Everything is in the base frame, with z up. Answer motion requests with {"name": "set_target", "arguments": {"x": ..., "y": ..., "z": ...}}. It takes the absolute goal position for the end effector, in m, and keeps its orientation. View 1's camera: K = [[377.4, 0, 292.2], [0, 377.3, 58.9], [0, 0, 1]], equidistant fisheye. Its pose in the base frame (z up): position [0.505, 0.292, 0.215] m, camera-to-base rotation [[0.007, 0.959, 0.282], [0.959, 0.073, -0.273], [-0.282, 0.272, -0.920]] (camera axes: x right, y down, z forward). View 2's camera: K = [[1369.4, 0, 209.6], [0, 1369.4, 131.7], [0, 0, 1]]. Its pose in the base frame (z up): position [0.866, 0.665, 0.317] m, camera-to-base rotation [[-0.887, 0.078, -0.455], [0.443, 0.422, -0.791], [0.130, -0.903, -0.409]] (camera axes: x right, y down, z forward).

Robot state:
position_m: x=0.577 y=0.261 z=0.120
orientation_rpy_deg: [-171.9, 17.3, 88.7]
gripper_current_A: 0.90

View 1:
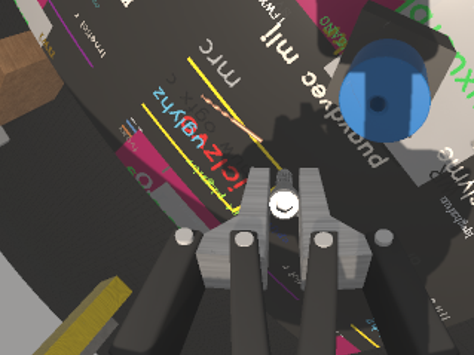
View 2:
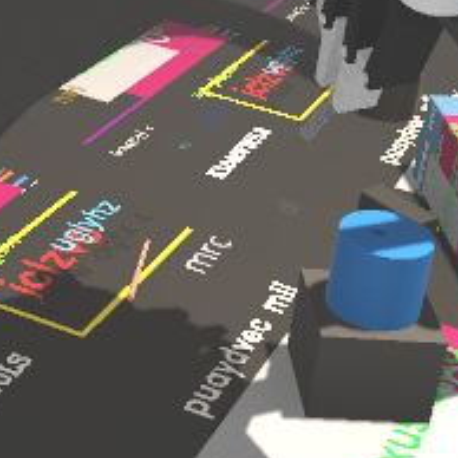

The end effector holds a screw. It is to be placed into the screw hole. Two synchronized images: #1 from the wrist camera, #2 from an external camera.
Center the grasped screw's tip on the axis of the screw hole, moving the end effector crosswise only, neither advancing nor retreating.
{"name": "set_target", "arguments": {"x": 0.556, "y": 0.292, "z": 0.120}}
